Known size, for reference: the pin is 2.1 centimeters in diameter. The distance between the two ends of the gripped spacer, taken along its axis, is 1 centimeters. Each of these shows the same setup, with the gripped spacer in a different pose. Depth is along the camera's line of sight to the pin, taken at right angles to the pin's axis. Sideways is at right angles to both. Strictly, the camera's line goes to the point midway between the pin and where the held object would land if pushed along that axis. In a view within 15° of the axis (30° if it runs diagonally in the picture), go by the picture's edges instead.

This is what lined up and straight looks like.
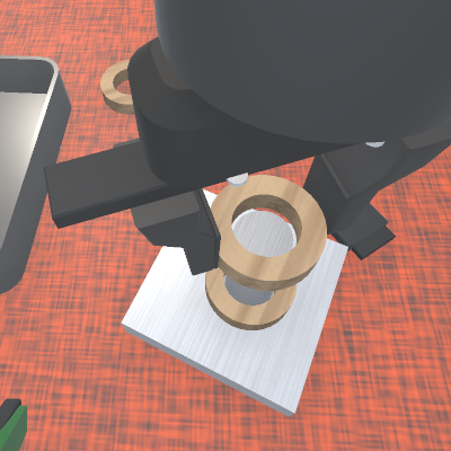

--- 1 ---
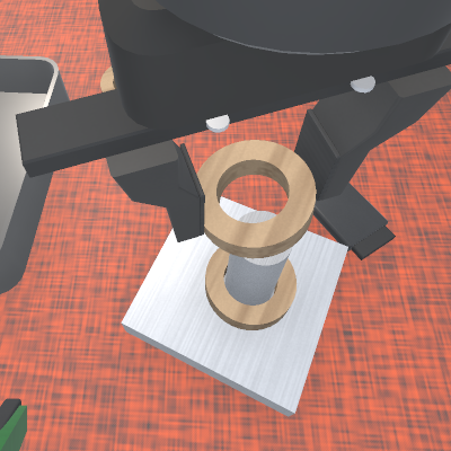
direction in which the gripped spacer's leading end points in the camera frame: [0.20, 0.49, 0.85]
